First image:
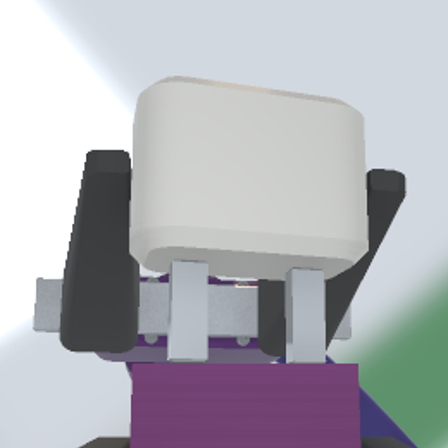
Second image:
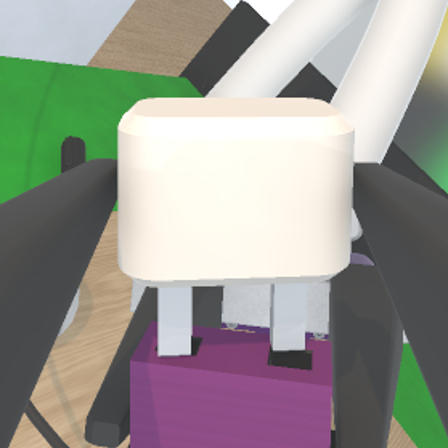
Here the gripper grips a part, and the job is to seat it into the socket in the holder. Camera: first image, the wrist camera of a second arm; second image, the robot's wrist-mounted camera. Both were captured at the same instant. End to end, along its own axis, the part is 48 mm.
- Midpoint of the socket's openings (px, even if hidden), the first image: (245, 367)
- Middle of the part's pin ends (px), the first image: (248, 364)
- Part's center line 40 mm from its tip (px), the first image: (247, 153)
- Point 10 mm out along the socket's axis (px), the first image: (245, 311)
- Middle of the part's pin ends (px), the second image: (231, 348)
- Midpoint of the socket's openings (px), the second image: (233, 350)
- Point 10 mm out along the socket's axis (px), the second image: (234, 302)
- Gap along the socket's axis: 0.6 mm
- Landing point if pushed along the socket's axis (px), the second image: (231, 351)
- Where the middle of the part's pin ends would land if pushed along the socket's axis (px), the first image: (248, 367)
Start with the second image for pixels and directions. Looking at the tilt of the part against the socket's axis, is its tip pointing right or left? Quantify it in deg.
0.0 degrees
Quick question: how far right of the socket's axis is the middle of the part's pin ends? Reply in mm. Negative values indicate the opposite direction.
-0.5
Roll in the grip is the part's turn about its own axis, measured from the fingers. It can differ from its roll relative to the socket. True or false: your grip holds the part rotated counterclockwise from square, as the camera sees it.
True
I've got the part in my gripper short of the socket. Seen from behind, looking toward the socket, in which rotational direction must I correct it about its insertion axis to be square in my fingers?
Clockwise
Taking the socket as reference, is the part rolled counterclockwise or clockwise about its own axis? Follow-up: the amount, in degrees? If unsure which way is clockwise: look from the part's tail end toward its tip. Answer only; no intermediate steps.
Counterclockwise, 15.0 degrees
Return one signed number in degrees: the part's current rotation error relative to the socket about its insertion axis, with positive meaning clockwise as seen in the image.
-15.0
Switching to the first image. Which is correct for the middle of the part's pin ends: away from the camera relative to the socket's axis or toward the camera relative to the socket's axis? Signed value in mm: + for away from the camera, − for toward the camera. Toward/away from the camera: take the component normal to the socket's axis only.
0.2
